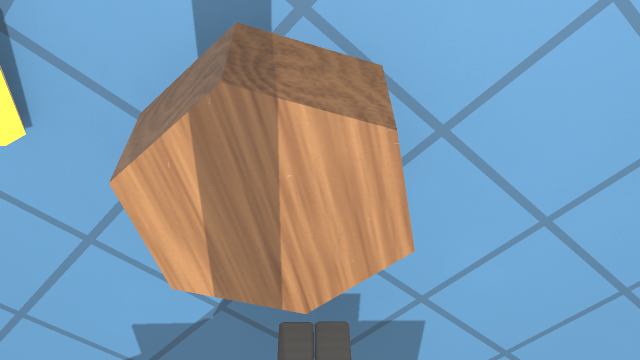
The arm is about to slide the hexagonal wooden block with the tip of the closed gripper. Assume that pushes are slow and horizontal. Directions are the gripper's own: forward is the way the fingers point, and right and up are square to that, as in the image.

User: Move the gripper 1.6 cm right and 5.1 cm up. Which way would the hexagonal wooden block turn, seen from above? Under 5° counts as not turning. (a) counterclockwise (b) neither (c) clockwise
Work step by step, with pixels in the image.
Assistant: The push goes from [314, 349] to [388, 204].
In the image, it goes mostly up.
The center of mass is at [274, 180]. Projected to the push's height, it's at [272, 202].
The push's line passes right of the center of mass.
Pushing up, right of the center of mass, turns it counterclockwise.
Answer: a
